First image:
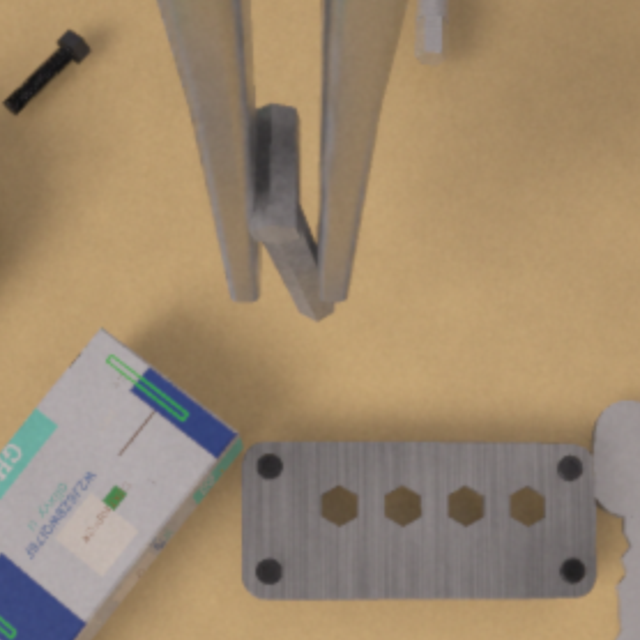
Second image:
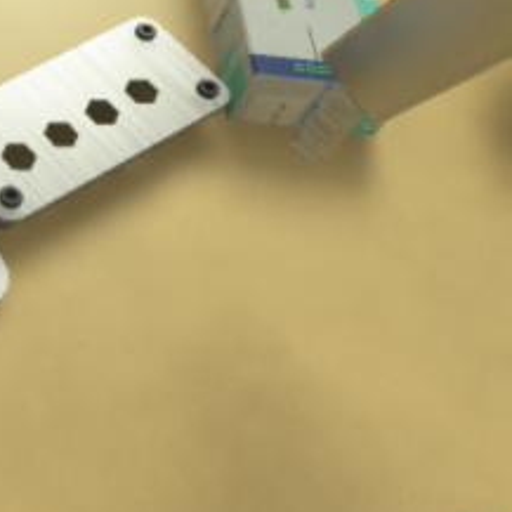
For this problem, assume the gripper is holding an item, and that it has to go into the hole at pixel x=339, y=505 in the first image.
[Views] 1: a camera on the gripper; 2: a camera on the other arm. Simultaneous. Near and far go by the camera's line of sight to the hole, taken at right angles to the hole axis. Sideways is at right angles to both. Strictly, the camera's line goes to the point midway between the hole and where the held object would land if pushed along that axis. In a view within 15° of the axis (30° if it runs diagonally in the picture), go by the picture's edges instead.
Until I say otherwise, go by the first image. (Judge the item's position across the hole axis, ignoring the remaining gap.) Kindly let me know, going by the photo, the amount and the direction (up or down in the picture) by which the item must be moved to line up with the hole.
Down, 35.9 mm
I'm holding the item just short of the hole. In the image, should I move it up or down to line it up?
down
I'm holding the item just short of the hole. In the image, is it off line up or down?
up
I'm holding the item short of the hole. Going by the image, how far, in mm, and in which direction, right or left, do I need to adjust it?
4.5 mm, right
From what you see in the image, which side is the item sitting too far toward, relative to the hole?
The left
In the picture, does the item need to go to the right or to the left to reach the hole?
It needs to go to the right.
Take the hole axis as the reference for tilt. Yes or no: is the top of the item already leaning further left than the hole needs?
yes
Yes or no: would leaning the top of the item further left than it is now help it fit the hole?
no
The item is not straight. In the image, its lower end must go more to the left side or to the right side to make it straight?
left
